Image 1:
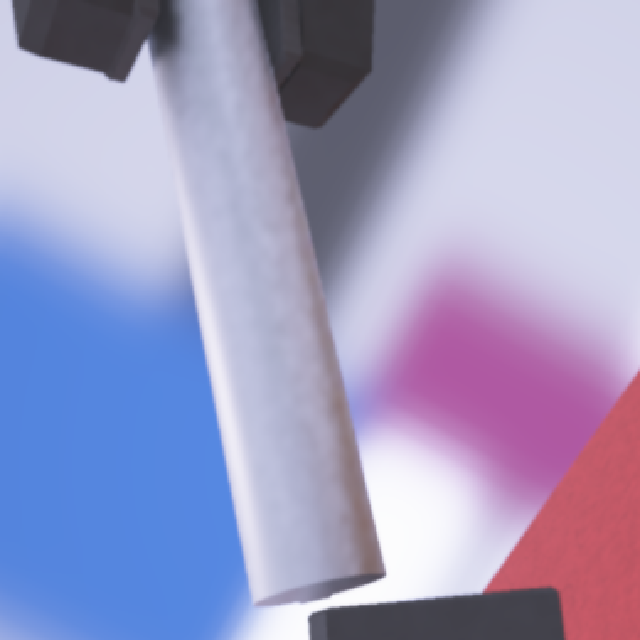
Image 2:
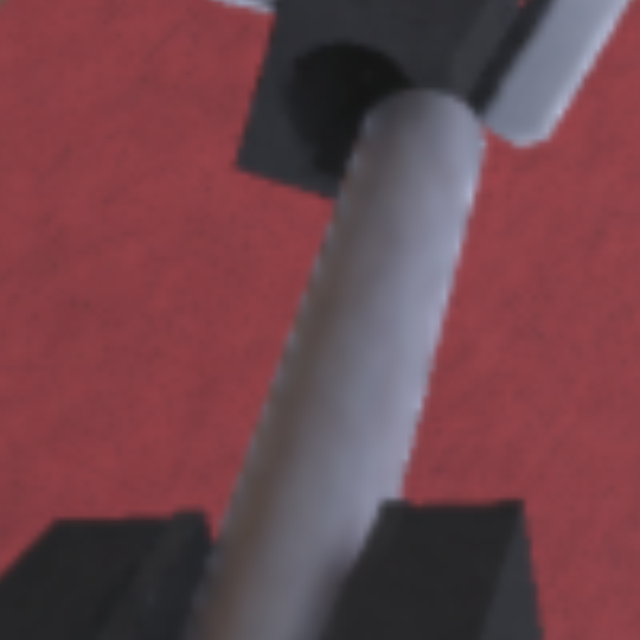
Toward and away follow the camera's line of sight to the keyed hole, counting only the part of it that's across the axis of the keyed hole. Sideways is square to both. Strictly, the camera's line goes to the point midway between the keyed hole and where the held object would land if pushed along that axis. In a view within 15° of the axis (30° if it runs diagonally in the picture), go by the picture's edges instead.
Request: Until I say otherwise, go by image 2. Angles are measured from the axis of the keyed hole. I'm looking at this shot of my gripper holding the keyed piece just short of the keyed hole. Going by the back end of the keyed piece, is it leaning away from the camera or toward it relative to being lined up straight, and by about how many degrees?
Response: Away from the camera, 3°
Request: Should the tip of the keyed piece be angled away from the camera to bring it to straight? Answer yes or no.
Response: yes
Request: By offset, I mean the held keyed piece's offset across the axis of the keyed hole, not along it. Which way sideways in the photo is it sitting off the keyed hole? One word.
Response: right
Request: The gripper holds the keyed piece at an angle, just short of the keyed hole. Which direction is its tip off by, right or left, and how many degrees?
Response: Left, 8 degrees
